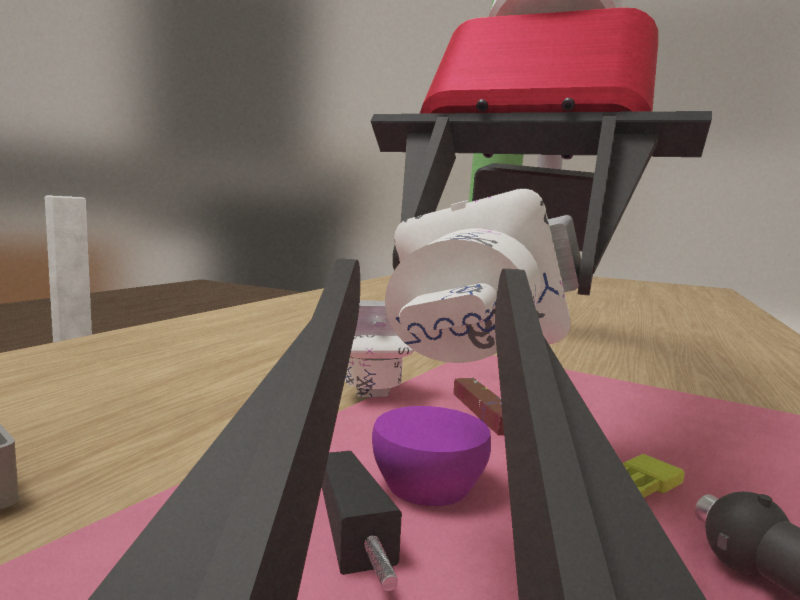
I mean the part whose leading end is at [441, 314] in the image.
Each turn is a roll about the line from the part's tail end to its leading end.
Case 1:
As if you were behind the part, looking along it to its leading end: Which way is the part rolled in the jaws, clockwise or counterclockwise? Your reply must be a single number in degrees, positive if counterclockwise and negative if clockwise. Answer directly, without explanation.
-17

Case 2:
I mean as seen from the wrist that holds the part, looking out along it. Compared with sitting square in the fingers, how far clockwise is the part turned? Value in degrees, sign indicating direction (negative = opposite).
17
